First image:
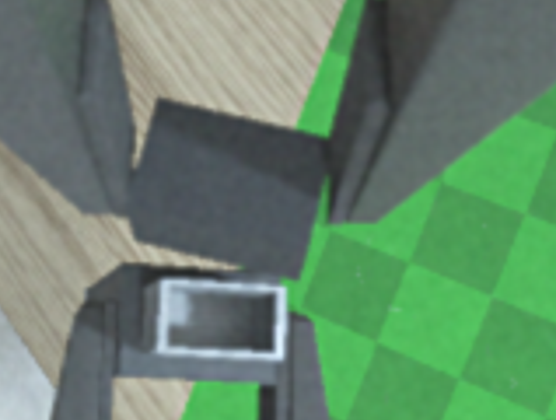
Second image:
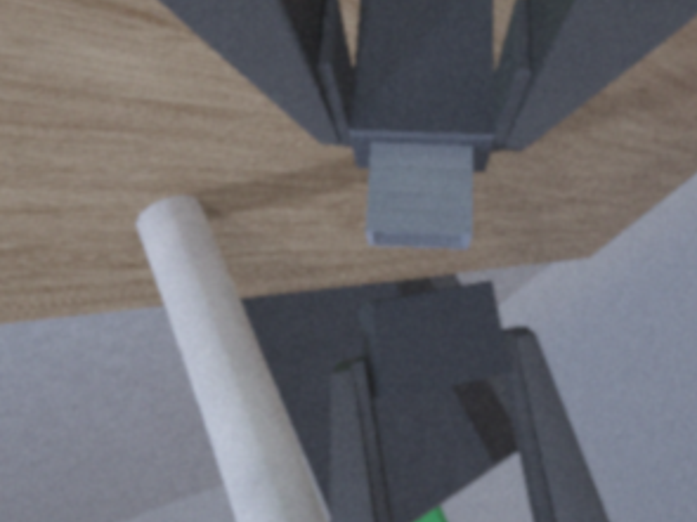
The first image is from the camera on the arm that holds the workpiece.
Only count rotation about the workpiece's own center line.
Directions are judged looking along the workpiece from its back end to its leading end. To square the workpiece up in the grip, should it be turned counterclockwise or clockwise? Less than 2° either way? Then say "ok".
Counterclockwise
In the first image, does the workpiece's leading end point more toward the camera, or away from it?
Away
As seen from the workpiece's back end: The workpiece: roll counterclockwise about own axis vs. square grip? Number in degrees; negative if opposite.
-12
